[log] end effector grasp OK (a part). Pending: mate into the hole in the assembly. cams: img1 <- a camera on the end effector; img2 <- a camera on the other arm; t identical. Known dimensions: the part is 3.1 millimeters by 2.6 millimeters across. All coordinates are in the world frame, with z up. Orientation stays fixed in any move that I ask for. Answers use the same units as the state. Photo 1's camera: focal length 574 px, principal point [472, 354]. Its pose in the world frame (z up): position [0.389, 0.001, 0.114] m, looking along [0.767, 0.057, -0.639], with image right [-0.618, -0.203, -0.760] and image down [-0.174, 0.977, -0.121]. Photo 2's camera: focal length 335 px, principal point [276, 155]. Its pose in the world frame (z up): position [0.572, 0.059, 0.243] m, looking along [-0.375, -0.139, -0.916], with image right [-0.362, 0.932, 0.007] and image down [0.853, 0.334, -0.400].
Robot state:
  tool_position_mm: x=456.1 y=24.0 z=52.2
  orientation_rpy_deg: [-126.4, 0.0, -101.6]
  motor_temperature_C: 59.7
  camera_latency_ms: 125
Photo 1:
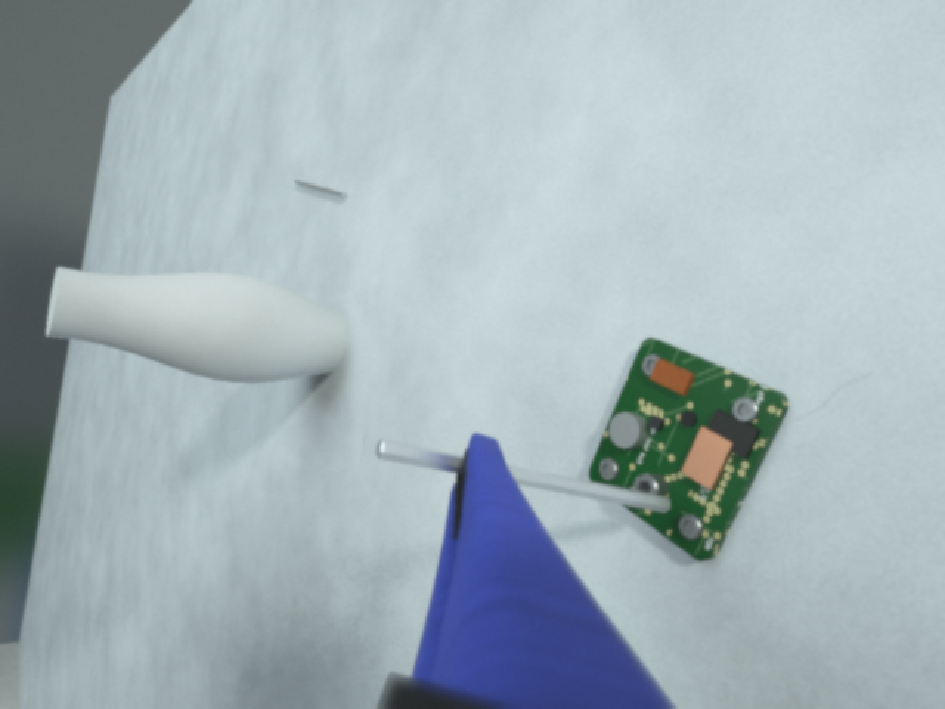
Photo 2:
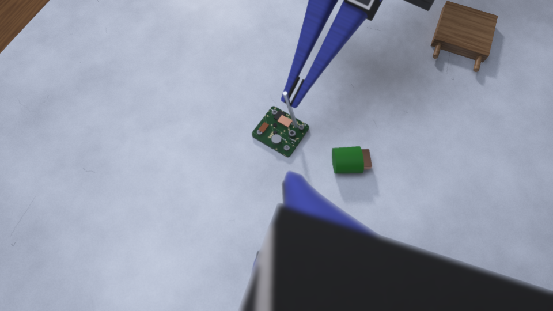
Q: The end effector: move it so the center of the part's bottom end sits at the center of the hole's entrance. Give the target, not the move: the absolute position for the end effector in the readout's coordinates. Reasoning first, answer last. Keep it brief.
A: Now at x=456.1 y=24.0 z=52.2
Move by x=6.0 y=-1.2 z=-1.1
x: 456.1 + 6.0 = 462.1
y: 24.0 - 1.2 = 22.8
z: 52.2 - 1.1 = 51.1
=> x=462.1 y=22.8 z=51.1
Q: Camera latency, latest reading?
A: 125 ms
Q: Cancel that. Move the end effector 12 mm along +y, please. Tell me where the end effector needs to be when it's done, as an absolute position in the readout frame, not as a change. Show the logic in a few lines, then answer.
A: Now at x=456.1 y=24.0 z=52.2
Move by x=0.0 y=12.0 z=0.0
x: 456.1 + 0.0 = 456.1
y: 24.0 + 12.0 = 36.0
z: 52.2 + 0.0 = 52.2
=> x=456.1 y=36.0 z=52.2
